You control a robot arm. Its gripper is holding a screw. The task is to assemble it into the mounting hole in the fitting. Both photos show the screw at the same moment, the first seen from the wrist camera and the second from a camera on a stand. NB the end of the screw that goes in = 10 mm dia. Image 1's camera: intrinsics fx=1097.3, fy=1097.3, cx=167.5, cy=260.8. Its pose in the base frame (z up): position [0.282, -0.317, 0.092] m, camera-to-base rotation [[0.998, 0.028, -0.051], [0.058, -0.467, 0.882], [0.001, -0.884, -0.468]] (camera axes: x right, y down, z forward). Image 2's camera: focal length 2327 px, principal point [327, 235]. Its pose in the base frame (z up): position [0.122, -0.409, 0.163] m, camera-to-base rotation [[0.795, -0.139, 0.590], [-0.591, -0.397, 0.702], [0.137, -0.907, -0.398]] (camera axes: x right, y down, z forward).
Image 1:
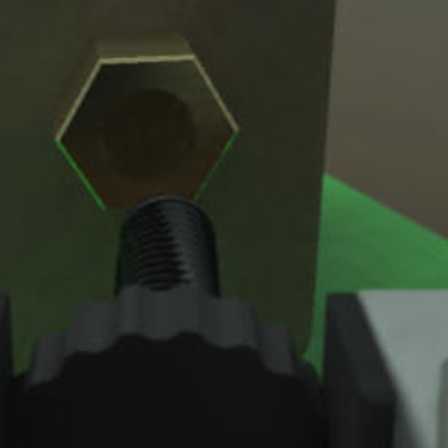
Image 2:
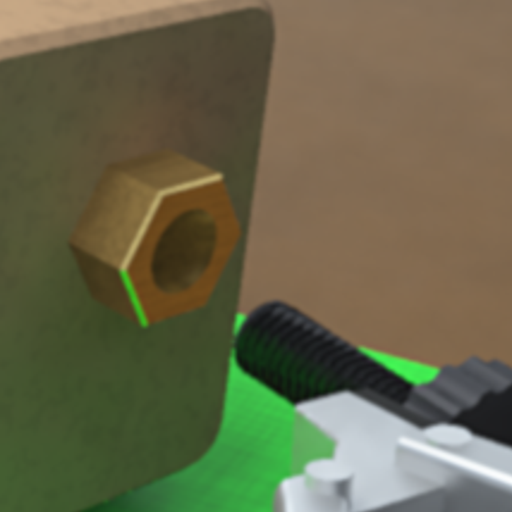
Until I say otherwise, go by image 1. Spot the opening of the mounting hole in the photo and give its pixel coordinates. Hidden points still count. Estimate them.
[148, 136]

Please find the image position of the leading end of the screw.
[167, 236]

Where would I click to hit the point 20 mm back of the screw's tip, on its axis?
[167, 338]

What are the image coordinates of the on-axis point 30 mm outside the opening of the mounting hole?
[191, 261]

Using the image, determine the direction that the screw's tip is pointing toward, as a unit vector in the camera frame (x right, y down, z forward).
[0.00, -0.46, 0.89]

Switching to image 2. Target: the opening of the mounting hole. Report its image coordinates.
[184, 251]

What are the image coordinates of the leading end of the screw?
[263, 336]

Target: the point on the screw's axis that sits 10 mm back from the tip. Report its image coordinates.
[317, 371]

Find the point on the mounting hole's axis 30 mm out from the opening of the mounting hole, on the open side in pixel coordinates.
[370, 348]

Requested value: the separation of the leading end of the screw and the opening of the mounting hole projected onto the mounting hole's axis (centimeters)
1.41 cm

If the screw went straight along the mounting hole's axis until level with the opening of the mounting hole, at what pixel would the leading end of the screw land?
[180, 291]

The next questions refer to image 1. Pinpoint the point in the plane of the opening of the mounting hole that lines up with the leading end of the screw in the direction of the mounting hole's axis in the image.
[149, 181]

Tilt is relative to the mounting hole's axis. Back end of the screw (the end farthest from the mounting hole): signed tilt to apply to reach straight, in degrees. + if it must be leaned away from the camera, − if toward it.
3°

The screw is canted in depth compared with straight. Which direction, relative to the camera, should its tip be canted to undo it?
Toward the camera

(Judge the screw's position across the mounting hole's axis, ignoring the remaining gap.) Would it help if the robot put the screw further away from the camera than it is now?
No

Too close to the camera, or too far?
Too far.

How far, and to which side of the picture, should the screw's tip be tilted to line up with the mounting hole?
8° to the left

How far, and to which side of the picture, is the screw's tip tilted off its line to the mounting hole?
8° to the right

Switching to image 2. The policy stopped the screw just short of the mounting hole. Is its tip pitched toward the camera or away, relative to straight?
Its tip is pitched away from the camera.

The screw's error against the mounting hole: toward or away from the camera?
Away

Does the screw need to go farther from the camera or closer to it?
Closer to the camera, by 3.0 mm.

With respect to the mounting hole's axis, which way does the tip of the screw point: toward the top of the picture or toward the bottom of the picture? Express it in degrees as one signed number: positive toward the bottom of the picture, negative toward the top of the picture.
-4

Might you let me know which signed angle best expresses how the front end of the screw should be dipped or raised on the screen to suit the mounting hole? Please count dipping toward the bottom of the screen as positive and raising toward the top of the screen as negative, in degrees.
+4°
